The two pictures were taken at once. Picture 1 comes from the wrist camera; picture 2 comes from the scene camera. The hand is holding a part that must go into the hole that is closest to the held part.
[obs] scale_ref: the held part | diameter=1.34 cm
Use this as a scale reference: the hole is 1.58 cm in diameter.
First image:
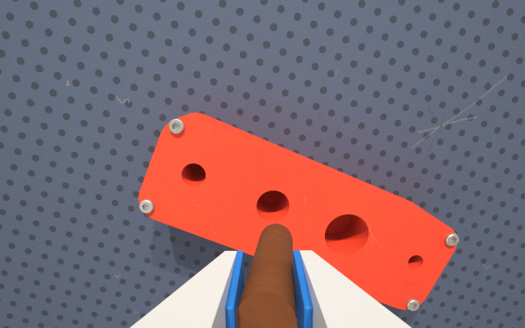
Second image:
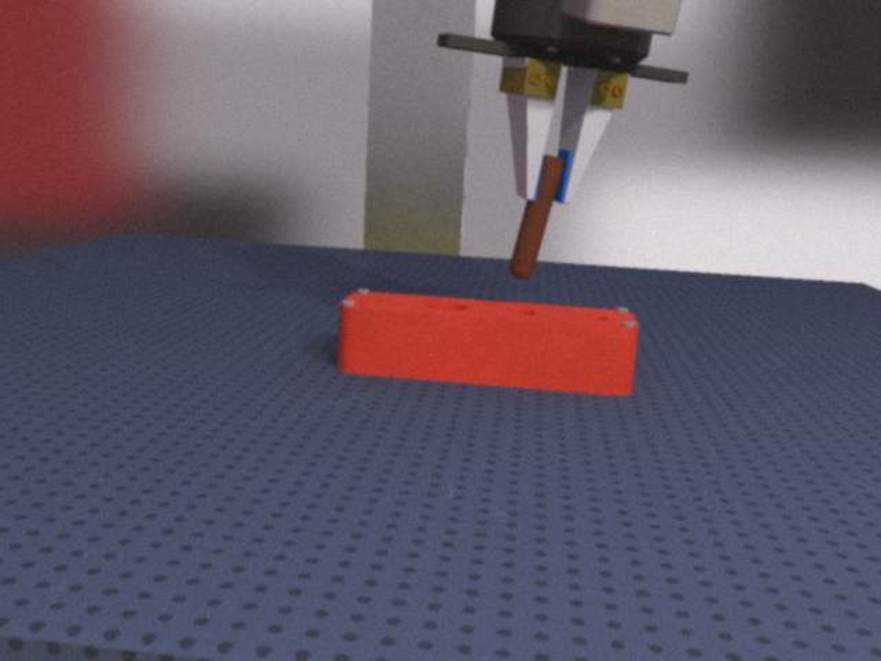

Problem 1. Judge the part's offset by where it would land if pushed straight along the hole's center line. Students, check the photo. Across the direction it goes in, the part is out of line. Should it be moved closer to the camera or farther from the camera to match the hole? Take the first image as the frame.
Closer
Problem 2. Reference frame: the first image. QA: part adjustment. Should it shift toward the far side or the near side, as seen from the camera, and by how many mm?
Near side, 6.9 mm
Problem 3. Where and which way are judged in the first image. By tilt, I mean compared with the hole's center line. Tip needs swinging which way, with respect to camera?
Toward the camera.
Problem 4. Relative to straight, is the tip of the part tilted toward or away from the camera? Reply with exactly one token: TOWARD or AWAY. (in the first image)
AWAY
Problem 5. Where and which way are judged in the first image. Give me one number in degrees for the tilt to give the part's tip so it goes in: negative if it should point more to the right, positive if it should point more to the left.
+5°
